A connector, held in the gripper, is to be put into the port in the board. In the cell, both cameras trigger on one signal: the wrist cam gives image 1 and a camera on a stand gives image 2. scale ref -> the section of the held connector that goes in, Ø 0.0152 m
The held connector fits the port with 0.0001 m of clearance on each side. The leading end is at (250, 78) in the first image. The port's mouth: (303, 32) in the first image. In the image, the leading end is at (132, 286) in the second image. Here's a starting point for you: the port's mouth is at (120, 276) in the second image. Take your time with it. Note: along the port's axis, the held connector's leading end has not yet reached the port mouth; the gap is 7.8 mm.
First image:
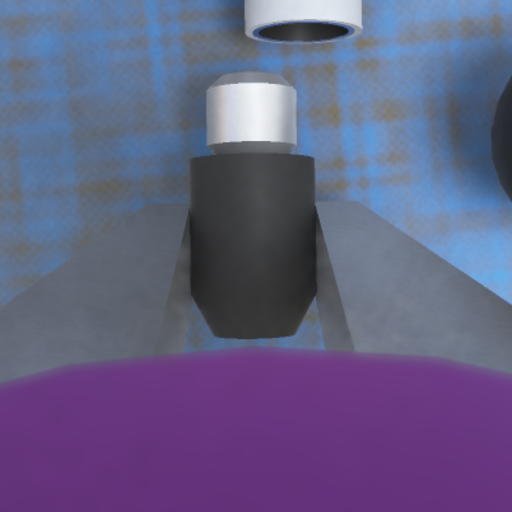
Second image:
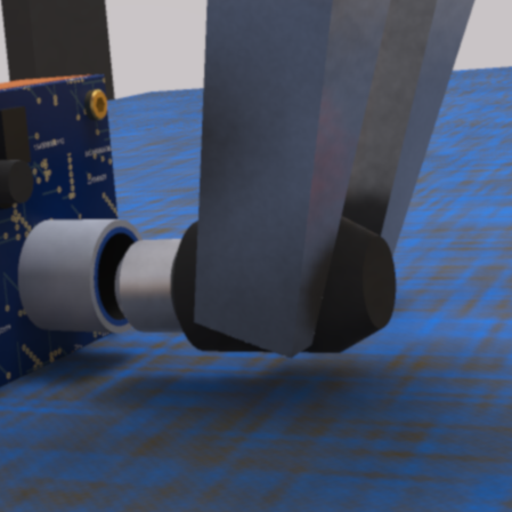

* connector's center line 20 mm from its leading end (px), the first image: (252, 195)
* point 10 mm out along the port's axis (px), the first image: (304, 90)
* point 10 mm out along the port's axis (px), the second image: (169, 277)
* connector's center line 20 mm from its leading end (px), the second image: (239, 284)
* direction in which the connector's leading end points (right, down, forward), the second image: [-0.85, 0.06, 0.52]
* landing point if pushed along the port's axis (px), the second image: (92, 285)
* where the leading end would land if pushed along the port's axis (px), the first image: (250, 32)

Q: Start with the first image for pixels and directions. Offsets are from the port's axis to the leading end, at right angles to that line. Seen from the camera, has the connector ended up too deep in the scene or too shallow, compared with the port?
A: Too shallow

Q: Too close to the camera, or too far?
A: Too close.

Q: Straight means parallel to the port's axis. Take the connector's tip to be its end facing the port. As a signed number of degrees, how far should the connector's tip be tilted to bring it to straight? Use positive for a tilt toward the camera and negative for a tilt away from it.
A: +2°

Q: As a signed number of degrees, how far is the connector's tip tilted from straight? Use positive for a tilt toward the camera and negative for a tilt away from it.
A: -2°
